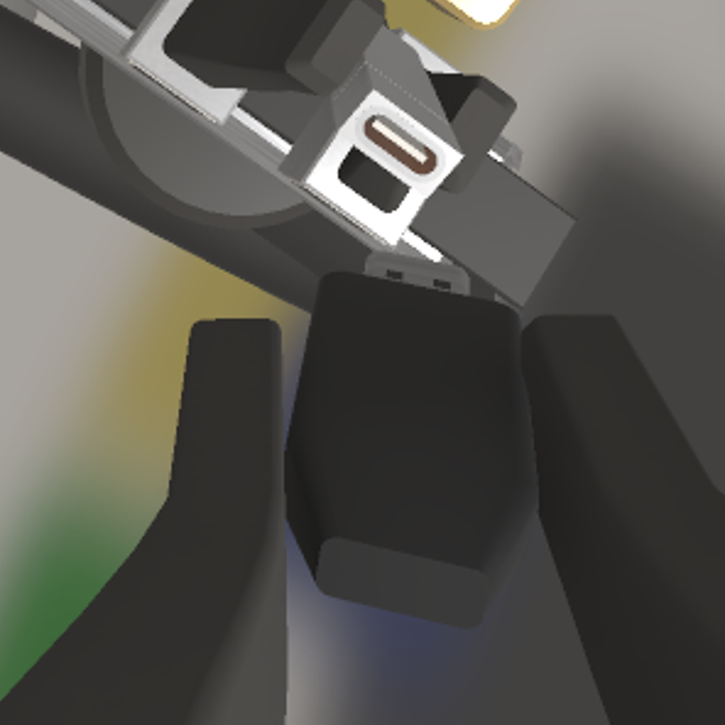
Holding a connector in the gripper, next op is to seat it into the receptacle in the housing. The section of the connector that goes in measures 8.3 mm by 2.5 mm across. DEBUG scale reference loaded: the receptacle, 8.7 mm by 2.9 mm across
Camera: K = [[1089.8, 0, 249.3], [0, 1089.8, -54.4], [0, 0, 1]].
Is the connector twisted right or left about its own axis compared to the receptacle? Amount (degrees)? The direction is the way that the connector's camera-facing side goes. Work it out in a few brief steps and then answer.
Across its tip, its midline runs from (366, 259) to (467, 279)
Matched to the receptacle, that would run from (377, 238) to (456, 300)
So it's rolled about 31° left
So: 31° left

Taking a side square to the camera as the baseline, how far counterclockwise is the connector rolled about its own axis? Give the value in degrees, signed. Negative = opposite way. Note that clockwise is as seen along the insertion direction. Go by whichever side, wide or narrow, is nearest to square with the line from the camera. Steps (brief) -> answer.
Across its tip, its midline runs from (366, 259) to (467, 279)
Square to the camera, that would run from (366, 264) to (468, 274)
So it's rolled about 7° clockwise
So: -7

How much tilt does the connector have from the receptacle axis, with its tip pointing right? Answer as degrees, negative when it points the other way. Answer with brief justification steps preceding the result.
Tip at (416, 269)
30 mm back along its center line: (401, 575)
If it were straight, that would be at (495, 554)
The difference has a component of 96.9 px left
At about 18.3 px/mm, that's 96.9 / 18.3 = 5.3 mm
Its tail end leans asin(5.3 / 30) = 10° that way, so its tip points right
So: 10

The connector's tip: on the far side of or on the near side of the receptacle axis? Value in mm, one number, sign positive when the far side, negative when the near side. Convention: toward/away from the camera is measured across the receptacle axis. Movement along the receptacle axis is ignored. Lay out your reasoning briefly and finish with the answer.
Tip at (416, 269), receptacle at (400, 144)
Gap along the axis ≈ 21.3 mm
Pushed straight in, it lands at (386, 160)
Its miss has a component of 11.3 px to the far side
Scale that way ≈ 9.31 px/mm
Offset = 11.3 / 9.31 = 1.2 mm
So: 1.2

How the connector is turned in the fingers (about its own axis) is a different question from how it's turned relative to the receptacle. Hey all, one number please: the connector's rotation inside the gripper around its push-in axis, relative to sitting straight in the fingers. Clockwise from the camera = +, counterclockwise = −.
8°

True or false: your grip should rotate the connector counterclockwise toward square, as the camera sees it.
True

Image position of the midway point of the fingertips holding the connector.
(400, 384)

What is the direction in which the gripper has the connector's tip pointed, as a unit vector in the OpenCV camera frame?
[0.17, -0.28, 0.94]

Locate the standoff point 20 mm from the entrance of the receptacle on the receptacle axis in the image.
(431, 243)
